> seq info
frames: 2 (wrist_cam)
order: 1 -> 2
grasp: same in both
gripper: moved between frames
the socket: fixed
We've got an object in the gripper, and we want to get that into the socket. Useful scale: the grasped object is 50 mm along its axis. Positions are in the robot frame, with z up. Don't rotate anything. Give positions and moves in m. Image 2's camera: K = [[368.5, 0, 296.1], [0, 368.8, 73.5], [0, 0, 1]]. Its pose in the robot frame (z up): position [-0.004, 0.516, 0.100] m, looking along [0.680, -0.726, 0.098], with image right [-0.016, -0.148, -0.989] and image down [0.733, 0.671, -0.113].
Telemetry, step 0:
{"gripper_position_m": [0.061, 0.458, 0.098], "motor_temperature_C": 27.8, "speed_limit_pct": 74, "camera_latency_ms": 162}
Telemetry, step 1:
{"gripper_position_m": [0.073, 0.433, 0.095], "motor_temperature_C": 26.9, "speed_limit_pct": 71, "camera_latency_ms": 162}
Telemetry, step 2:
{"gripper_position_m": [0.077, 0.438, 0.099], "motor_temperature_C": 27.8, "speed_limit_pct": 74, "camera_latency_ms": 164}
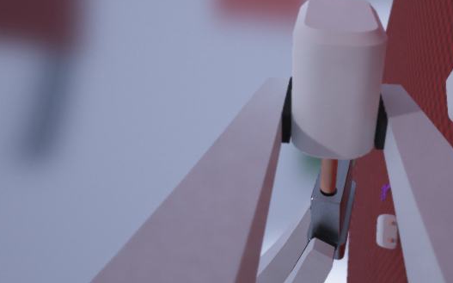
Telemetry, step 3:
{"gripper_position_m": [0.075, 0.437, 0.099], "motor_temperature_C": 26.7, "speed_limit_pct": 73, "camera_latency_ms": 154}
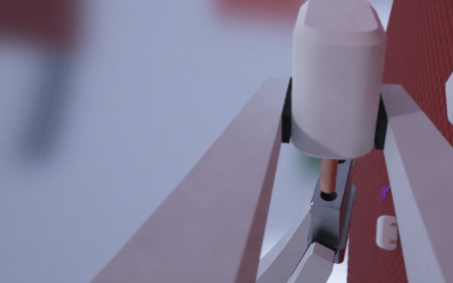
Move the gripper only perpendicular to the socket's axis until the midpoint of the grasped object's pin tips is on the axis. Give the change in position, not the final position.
[0.003, -0.011, -0.001]
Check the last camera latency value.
154 ms
